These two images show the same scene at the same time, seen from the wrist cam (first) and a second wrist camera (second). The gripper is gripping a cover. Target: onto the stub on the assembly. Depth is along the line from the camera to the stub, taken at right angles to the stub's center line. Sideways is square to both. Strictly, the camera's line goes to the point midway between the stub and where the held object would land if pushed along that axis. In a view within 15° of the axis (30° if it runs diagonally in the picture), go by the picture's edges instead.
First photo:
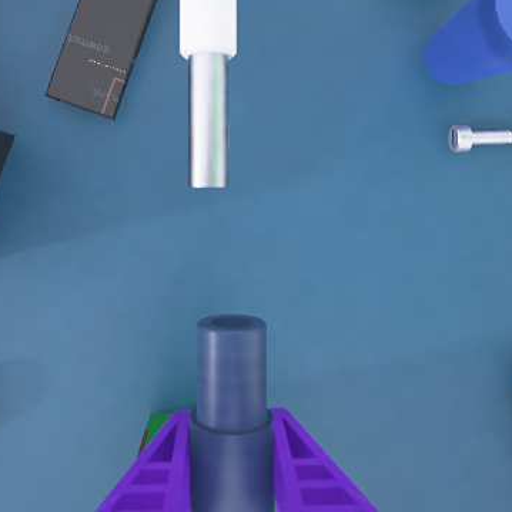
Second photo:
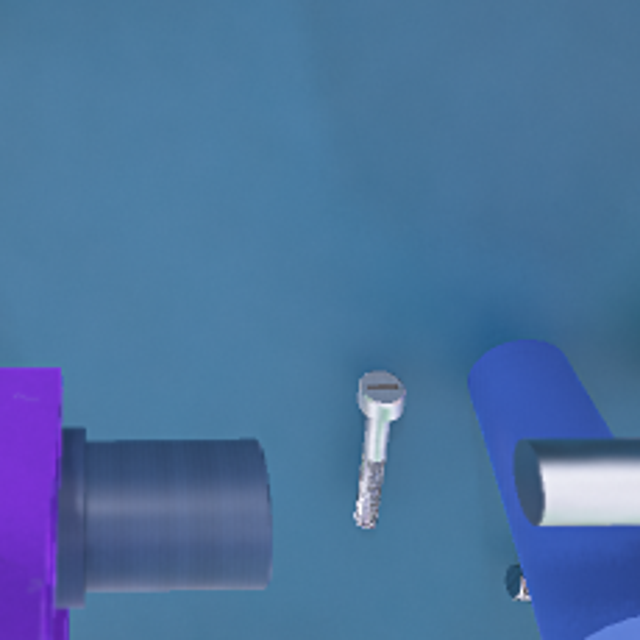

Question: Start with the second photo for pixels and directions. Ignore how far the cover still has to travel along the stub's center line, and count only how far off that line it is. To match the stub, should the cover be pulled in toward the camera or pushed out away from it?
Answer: Pulled in

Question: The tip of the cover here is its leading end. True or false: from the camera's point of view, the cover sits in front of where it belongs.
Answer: False

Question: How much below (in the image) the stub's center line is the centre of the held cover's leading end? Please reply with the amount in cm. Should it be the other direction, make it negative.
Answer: 0.19

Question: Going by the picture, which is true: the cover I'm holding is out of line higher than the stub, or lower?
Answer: lower
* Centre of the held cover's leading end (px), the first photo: (231, 322)
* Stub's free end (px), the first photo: (208, 187)
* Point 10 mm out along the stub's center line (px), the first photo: (208, 251)
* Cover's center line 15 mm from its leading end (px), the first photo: (231, 419)
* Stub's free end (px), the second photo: (528, 481)
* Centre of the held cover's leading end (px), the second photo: (262, 511)
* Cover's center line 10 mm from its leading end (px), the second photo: (139, 513)
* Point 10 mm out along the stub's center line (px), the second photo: (403, 483)
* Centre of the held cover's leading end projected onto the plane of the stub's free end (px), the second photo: (519, 508)
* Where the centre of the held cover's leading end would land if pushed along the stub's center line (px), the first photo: (231, 186)

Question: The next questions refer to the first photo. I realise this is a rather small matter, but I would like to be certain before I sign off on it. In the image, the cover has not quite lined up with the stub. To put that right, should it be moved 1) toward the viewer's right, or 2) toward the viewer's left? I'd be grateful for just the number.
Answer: 2

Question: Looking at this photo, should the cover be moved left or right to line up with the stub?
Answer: It should be moved left.
